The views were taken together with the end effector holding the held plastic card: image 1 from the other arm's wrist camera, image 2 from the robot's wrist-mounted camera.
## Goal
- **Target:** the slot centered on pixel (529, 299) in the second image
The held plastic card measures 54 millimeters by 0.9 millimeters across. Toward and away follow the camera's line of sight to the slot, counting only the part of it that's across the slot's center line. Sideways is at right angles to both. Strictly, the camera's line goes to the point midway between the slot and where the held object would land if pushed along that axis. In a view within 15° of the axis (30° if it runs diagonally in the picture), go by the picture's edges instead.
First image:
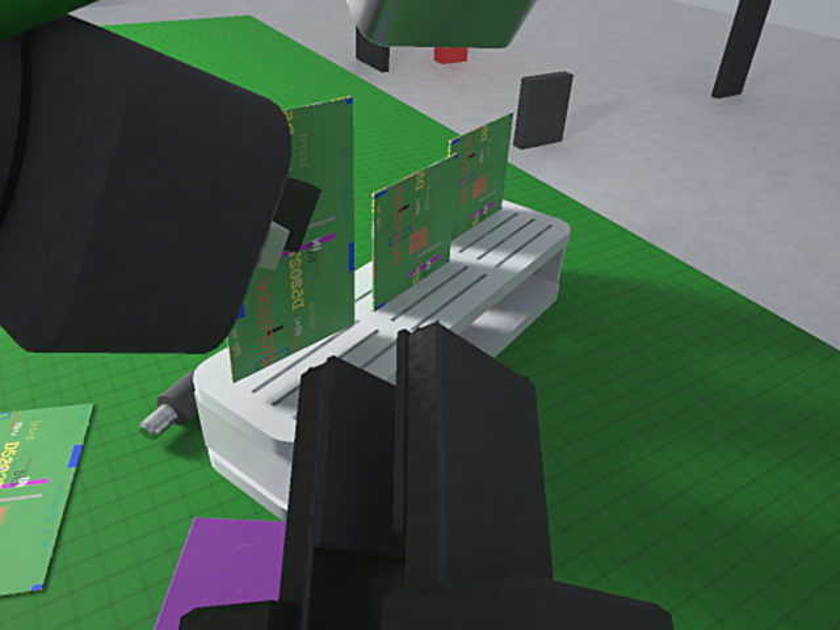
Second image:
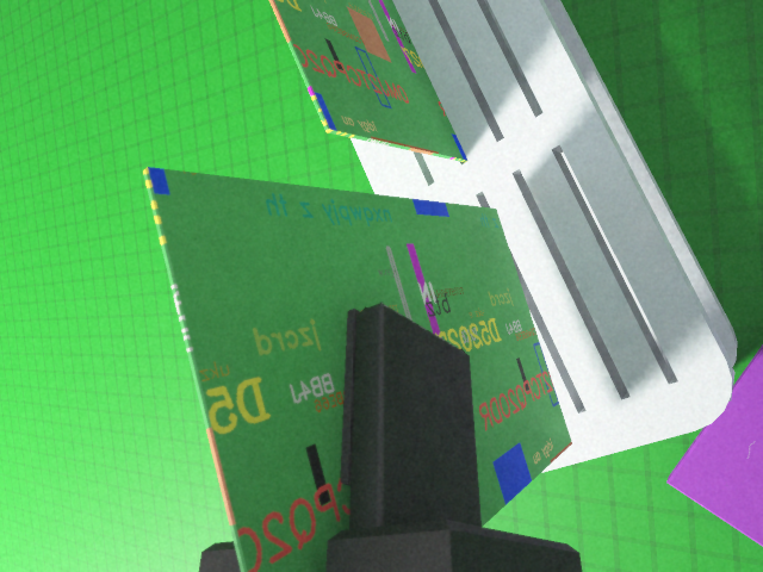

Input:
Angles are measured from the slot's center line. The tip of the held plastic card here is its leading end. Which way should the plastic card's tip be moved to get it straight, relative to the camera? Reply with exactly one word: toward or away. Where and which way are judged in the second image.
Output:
away
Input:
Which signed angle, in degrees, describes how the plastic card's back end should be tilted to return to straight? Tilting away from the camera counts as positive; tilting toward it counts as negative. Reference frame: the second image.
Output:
-2°
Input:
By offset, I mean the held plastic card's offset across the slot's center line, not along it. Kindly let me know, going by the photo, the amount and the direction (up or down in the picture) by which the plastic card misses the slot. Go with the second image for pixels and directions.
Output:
Down, 5 mm
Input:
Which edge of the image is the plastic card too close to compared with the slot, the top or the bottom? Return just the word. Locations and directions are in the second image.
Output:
bottom
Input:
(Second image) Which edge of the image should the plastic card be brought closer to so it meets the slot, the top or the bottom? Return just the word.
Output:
top
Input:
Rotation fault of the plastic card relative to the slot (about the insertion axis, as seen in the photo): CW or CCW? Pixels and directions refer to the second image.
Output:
CW
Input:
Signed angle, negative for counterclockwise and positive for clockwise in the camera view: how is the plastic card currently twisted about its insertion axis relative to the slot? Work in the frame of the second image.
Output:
7°
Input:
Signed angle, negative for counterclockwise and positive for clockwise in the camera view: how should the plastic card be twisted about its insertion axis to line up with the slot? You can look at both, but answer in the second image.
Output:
-7°
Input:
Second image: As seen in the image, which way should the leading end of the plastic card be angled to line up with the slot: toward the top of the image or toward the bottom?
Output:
top
